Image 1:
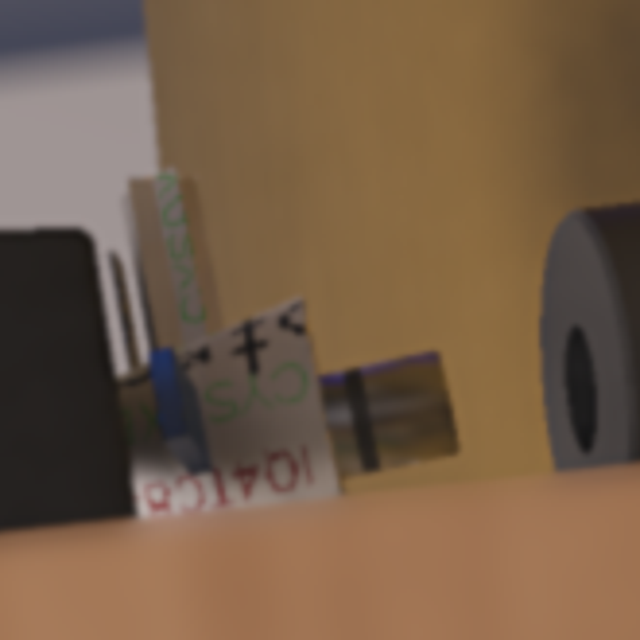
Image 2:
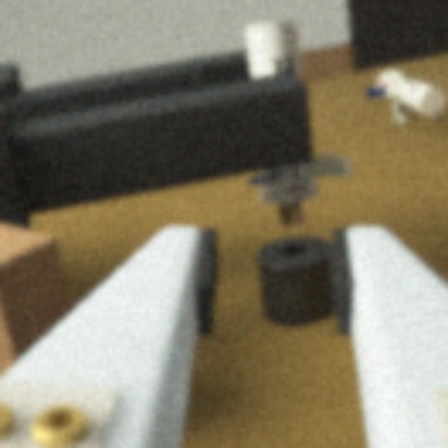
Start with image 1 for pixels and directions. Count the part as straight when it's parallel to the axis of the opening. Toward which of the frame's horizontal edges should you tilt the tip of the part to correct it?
Toward the bottom edge

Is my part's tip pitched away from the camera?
No.
